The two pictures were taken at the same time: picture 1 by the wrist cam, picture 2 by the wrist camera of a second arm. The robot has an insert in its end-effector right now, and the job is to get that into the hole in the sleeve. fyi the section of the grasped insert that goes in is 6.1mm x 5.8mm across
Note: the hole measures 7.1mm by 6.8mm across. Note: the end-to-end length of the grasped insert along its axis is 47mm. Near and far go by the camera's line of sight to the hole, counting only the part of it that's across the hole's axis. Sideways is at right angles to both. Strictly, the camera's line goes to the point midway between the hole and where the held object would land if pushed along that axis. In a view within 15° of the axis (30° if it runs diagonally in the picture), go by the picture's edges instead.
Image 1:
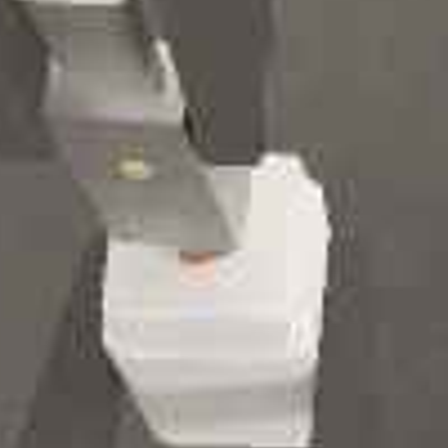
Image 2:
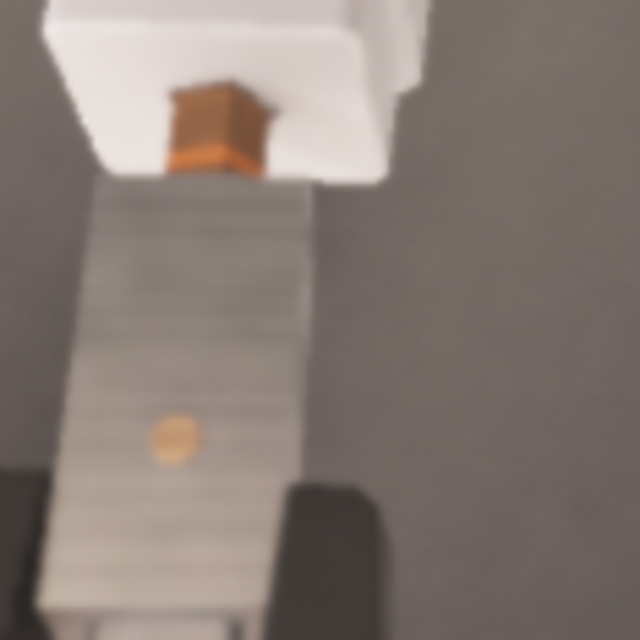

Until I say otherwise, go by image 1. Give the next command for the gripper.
Swing the insert's tail end 3° to the right, pivoting on its leading end. Roll it 5° anticlockwise, as seen from its tail end. Shift the insert 1 mm to the right and 1 mm away from the viewer. Then guide it straight in.
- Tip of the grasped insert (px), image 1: [200, 241]
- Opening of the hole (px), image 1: [202, 231]
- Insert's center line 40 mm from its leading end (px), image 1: [95, 31]
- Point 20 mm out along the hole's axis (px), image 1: [170, 139]
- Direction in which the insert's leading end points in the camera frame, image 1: [0.07, 0.45, 0.89]
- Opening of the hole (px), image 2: [223, 110]
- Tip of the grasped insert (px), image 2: [219, 106]
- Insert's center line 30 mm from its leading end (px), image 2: [172, 580]
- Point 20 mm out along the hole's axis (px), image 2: [173, 407]
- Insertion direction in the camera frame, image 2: [0.03, -0.84, 0.55]
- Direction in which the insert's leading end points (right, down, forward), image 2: [-0.03, -0.84, 0.55]
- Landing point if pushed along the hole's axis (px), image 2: [220, 99]
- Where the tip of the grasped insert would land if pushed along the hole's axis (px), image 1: [201, 243]
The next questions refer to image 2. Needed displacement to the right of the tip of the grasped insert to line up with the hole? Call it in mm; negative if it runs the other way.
0
